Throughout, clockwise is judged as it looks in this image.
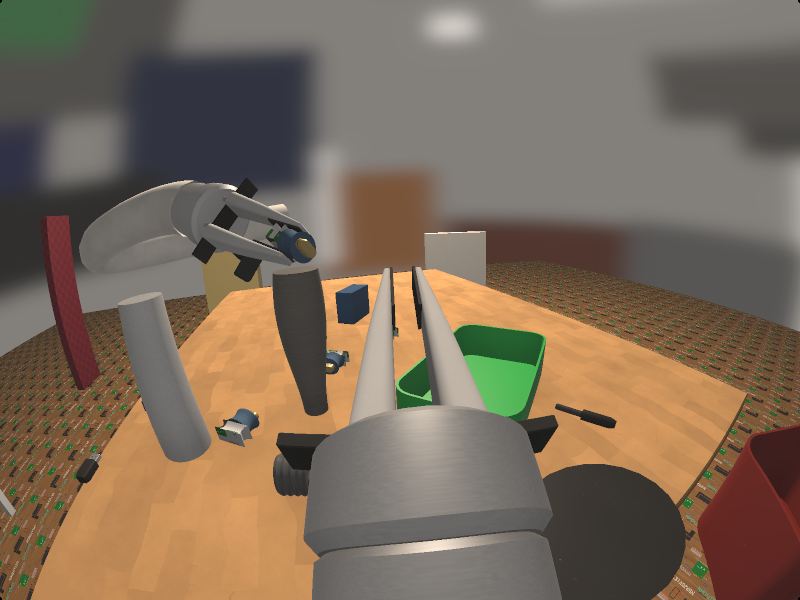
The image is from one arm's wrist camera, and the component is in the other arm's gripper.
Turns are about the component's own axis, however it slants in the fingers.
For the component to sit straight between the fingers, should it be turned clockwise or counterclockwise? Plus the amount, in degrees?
counterclockwise, 5.0 degrees
